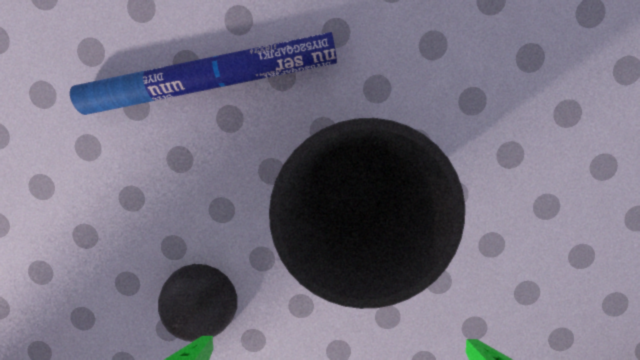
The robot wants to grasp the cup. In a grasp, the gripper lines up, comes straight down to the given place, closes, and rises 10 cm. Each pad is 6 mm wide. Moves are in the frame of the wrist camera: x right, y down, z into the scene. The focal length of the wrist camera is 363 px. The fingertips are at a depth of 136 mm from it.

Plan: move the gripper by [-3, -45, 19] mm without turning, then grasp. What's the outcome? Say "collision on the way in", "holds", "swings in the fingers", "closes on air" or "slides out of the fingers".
holds

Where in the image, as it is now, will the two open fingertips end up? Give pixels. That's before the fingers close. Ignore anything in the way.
[218, 218] and [439, 220]

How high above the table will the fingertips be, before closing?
56 mm

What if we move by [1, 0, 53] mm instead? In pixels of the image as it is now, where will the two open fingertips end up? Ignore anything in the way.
[245, 297] and [426, 298]

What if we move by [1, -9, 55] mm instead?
[245, 278] and [425, 279]
